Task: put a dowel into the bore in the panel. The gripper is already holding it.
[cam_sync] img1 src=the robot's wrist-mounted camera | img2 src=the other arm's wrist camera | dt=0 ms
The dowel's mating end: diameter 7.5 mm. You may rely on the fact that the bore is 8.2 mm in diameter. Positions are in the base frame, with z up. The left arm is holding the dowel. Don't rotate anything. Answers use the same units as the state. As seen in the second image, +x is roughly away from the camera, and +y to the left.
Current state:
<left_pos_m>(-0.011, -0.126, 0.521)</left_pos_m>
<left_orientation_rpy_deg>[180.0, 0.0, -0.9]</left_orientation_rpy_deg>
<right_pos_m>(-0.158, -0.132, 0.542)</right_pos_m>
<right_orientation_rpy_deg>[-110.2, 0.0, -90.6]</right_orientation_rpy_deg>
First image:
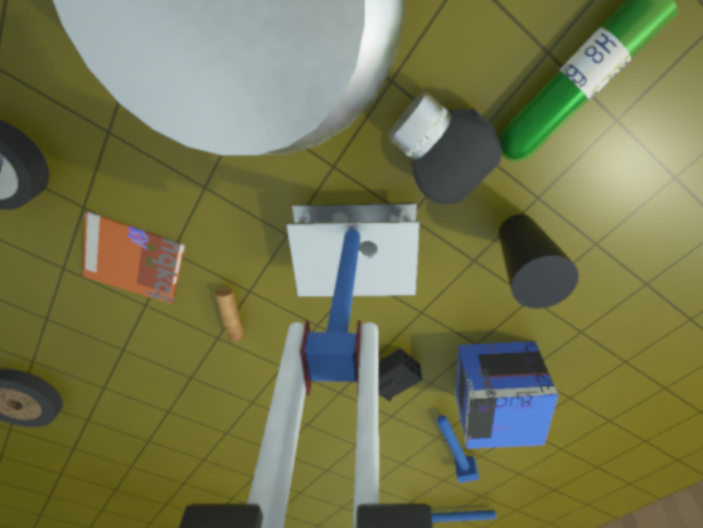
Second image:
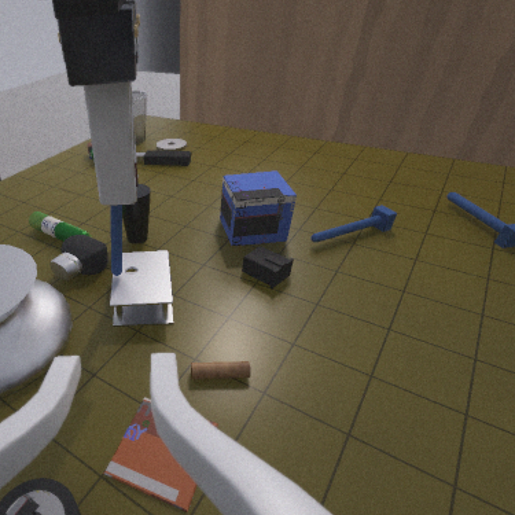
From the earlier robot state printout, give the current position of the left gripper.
(-0.011, -0.126, 0.521)
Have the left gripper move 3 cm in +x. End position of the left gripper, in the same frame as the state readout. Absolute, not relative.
(0.019, -0.126, 0.521)
